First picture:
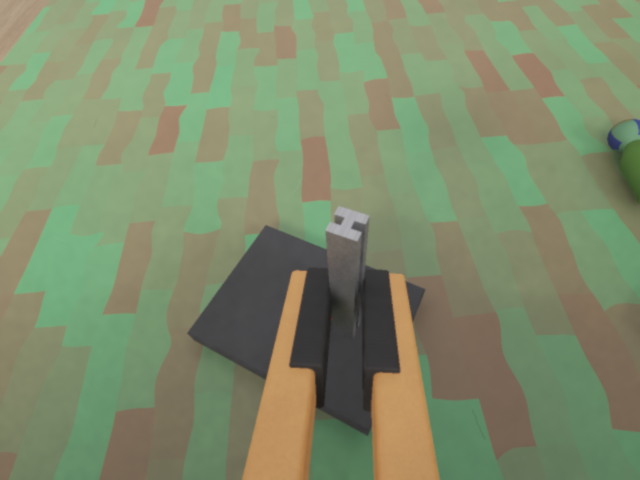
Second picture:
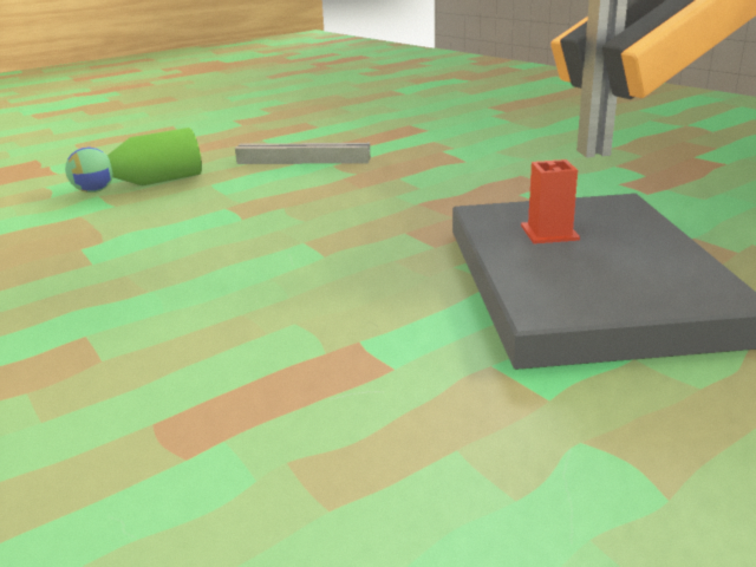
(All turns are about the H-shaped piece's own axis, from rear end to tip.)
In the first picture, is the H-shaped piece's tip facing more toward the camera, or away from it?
away
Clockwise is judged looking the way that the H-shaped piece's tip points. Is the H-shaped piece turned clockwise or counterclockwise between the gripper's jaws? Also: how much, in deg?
clockwise, 21°
